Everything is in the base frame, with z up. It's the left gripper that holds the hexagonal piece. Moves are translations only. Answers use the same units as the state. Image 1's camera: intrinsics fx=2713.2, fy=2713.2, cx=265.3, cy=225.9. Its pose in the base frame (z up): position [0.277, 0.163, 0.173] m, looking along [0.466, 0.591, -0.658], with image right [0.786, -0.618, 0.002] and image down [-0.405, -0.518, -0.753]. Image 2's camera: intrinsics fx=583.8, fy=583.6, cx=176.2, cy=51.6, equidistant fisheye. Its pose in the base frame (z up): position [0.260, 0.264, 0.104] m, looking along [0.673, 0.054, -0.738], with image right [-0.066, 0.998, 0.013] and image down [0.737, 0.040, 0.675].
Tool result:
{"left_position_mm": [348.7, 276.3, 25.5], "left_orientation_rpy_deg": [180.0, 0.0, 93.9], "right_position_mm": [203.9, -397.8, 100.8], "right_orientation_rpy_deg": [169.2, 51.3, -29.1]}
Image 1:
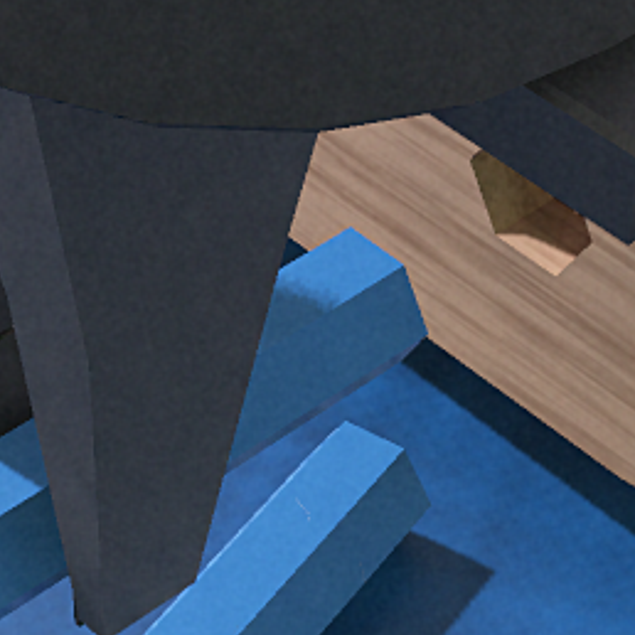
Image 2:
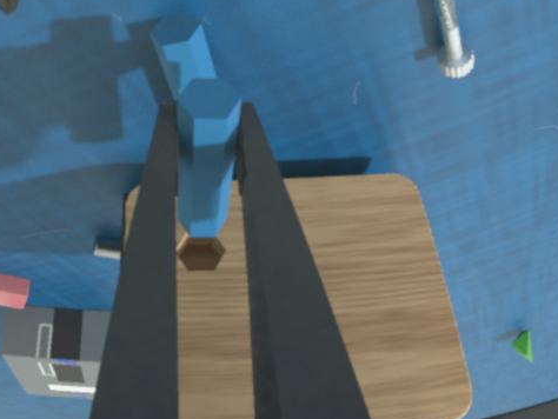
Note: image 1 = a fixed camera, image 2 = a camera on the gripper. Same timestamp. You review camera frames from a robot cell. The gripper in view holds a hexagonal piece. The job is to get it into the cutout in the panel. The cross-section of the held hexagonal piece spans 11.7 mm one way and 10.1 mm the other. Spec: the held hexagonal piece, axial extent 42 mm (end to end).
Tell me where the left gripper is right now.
[348.7, 276.3, 25.5]
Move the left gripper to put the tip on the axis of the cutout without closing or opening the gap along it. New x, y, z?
[348.7, 276.5, 25.0]
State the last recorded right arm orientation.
[169.2, 51.3, -29.1]
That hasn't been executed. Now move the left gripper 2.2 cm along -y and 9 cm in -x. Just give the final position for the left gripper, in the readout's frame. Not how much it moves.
[258.7, 254.3, 25.5]
